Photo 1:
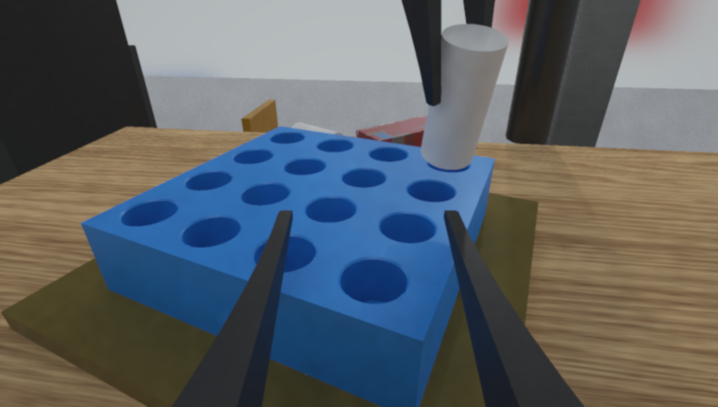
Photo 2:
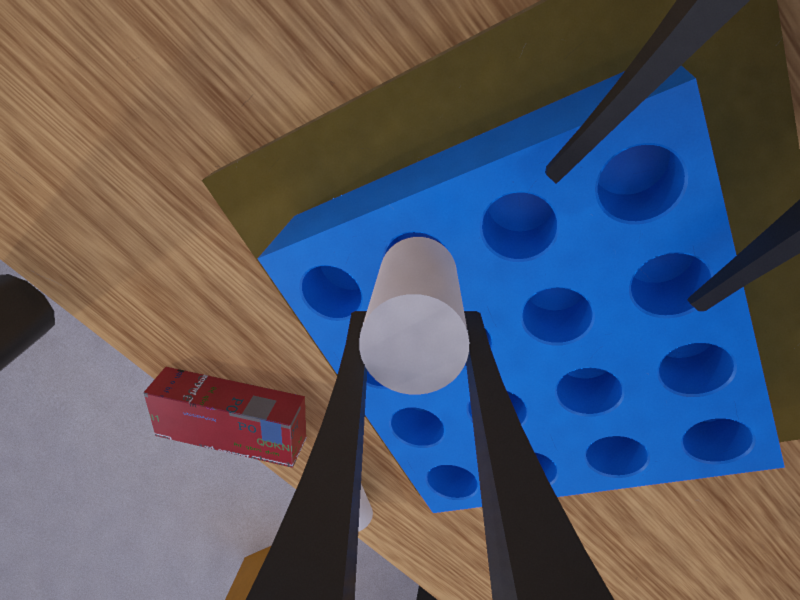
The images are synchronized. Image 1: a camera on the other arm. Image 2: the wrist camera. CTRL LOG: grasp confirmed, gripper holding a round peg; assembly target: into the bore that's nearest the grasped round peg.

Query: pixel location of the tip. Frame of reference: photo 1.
(446, 152)
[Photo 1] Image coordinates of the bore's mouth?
(431, 190)
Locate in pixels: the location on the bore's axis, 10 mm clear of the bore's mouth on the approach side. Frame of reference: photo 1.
(432, 175)
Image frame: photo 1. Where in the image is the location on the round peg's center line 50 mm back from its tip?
(467, 66)
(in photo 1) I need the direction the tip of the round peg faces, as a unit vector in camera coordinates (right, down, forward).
[-0.03, 0.70, 0.72]
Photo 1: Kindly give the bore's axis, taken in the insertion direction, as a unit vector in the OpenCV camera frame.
[0.01, 0.88, 0.48]
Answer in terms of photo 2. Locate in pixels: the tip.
(418, 274)
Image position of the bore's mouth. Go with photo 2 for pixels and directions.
(417, 263)
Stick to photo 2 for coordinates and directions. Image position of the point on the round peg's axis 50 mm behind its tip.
(415, 325)
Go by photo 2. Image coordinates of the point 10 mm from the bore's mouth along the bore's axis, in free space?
(412, 275)
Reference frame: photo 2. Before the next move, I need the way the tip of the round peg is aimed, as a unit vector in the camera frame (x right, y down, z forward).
[0.05, -0.34, 0.94]
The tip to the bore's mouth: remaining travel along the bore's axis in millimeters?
30.3 mm
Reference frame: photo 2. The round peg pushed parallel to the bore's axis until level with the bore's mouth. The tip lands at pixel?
(431, 237)
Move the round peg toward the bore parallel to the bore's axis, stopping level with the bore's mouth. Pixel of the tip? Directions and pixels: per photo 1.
(441, 200)
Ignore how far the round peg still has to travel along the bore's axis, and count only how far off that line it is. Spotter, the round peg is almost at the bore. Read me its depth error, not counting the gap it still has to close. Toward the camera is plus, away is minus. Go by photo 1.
+12.9 mm
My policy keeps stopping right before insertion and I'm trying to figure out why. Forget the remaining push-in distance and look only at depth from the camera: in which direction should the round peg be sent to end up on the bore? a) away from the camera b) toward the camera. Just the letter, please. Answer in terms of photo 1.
a
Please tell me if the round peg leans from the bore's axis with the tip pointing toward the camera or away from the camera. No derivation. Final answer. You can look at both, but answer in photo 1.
Away
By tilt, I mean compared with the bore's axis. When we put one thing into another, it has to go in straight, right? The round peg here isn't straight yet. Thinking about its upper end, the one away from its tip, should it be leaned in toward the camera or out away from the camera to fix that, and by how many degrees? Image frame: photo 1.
Out away from the camera, 16 degrees.
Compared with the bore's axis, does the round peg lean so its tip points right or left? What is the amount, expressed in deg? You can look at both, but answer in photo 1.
Left, 6°
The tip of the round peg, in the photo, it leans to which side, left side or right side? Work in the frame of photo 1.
left
